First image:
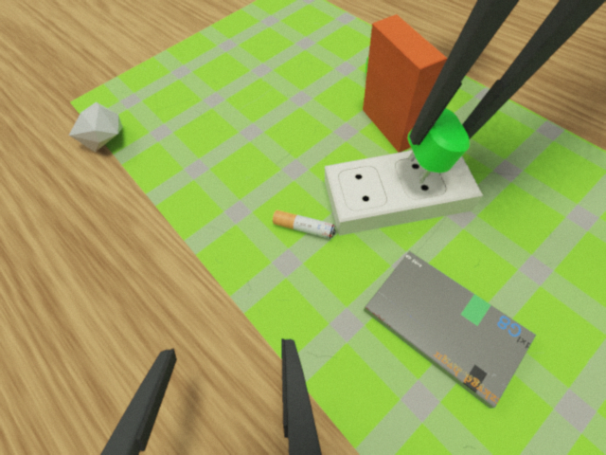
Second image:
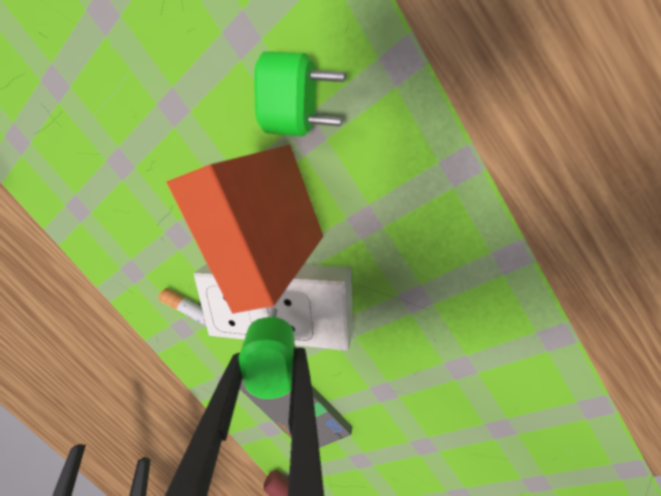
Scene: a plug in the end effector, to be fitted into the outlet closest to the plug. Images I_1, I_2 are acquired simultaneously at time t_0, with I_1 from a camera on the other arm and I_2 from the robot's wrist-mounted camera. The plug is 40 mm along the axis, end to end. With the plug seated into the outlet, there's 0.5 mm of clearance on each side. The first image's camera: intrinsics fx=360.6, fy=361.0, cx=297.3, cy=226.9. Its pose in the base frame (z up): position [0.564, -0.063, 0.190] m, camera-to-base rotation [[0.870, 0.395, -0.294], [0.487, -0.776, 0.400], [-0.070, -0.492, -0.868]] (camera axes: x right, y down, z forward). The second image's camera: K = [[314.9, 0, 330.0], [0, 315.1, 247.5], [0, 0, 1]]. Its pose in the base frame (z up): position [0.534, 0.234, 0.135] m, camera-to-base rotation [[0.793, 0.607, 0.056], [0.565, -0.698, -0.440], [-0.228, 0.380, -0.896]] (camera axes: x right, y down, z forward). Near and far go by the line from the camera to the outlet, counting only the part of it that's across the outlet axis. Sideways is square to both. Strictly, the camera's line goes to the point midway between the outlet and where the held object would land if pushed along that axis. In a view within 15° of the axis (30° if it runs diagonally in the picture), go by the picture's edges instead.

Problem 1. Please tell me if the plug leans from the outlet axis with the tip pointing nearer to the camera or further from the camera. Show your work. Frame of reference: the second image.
Tip at (275, 323)
30 mm back along its center line: (269, 359)
If it were straight, that would be at (252, 358)
The difference has a component of 6.4 px nearer to the camera
At about 1.41 px/mm, that's 6.4 / 1.41 = 4.5 mm
Its tail end leans asin(4.5 / 30) = 9° that way, so its tip points further from the camera
=> Further
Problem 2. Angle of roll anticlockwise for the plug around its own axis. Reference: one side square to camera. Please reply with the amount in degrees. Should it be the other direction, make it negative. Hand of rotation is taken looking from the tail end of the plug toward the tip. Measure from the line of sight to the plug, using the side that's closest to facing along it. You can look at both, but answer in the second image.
15
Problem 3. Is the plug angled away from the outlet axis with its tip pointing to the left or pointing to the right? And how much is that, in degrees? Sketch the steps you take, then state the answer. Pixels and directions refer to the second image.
Tip at (275, 323)
30 mm back along its center line: (269, 359)
If it were straight, that would be at (252, 358)
The difference has a component of 14.3 px to the right
At about 1.98 px/mm, that's 14.3 / 1.98 = 7.2 mm
Its tail end leans asin(7.2 / 30) = 14° that way, so its tip points to the left
=> 14 deg left
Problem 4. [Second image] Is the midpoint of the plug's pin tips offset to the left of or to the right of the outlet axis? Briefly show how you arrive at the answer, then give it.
Tip at (275, 323), outlet at (289, 316)
Gap along the axis ≈ 8.7 mm
Pushed straight in, it lands at (281, 315)
Its miss has a component of 7.5 px to the left
Scale that way ≈ 1.63 px/mm
Offset = 7.5 / 1.63 = 4.6 mm
=> Left
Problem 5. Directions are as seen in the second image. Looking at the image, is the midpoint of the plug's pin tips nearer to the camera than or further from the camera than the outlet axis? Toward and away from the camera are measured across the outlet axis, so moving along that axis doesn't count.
Further
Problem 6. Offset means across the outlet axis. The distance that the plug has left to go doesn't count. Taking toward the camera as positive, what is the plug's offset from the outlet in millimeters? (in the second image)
-2.9 mm
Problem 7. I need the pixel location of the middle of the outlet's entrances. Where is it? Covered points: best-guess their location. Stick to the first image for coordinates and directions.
(420, 176)
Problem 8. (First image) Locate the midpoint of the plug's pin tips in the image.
(415, 170)
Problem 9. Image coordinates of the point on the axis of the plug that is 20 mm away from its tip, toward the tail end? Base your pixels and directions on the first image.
(430, 149)
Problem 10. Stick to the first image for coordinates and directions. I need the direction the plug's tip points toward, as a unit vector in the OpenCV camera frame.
[-0.21, 0.52, 0.83]
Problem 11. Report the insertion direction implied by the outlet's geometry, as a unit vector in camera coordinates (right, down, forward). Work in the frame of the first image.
[0.07, 0.49, 0.87]
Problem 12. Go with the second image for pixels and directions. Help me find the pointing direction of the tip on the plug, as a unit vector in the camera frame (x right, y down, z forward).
[-0.06, -0.38, 0.92]
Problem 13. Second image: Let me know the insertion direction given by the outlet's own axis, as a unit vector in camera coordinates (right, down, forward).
[0.23, -0.38, 0.90]
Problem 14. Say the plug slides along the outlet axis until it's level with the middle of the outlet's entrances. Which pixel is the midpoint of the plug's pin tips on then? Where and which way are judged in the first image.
(412, 178)
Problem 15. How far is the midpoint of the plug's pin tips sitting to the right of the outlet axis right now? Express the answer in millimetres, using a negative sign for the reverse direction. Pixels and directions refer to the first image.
-4.6
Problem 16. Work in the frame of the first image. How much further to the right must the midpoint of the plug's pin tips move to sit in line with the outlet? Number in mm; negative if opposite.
4.6
